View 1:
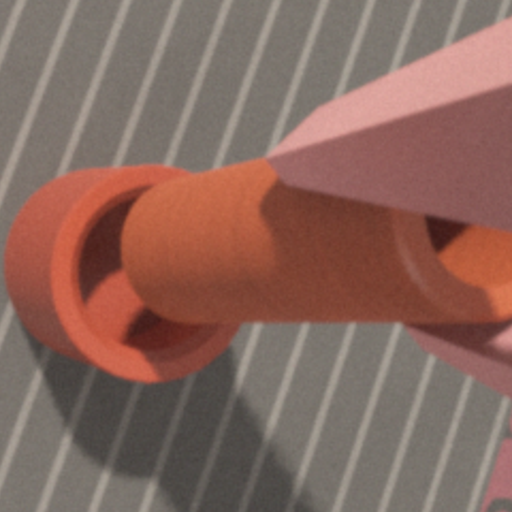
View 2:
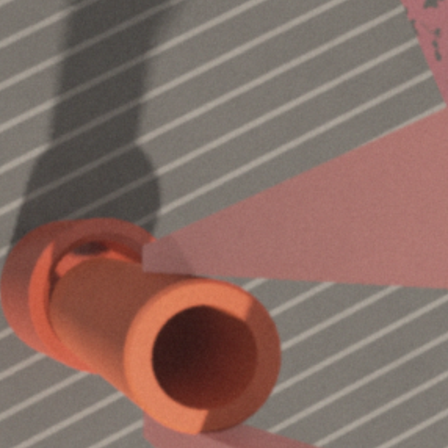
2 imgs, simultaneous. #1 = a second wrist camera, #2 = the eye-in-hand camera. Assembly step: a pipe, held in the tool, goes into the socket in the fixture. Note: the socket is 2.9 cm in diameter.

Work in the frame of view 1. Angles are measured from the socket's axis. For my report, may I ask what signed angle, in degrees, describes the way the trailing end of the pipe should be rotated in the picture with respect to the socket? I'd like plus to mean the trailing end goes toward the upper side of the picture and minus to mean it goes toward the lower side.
-6°
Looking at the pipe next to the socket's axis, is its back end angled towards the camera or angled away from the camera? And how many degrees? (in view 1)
away, 3°
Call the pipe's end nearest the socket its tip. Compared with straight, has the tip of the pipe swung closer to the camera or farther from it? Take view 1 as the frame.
closer
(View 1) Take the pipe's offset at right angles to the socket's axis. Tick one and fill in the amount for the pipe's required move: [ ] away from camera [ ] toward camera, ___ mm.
Toward camera, 1 mm
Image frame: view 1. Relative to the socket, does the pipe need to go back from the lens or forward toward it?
Forward toward the lens, 1 mm.
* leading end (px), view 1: [187, 250]
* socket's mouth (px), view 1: [155, 273]
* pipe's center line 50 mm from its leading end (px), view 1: [350, 231]
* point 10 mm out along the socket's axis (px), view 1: [176, 276]
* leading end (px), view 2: [102, 309]
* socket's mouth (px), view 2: [105, 296]
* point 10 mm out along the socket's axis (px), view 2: [118, 299]
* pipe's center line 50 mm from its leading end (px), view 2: [157, 335]
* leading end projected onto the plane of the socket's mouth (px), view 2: [88, 305]
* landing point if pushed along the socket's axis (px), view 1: [164, 247]
